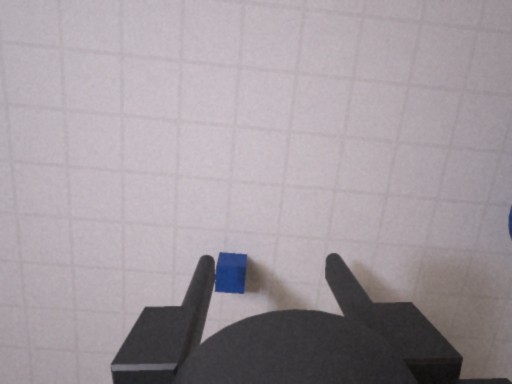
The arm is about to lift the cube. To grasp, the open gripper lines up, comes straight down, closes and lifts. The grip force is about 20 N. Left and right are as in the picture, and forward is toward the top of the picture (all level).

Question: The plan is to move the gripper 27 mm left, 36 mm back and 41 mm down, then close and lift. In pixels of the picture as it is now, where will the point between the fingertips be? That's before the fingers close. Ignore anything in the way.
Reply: (227, 287)

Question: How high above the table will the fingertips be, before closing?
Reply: 16 mm

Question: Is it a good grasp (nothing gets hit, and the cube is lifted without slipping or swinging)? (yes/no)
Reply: yes

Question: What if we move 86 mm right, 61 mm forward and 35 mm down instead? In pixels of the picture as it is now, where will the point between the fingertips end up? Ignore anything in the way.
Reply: (404, 150)

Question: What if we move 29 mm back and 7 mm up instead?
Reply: (270, 323)

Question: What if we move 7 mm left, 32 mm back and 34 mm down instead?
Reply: (256, 287)

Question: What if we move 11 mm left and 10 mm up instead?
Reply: (250, 277)

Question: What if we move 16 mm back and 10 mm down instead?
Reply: (268, 285)

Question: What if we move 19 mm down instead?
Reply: (268, 253)
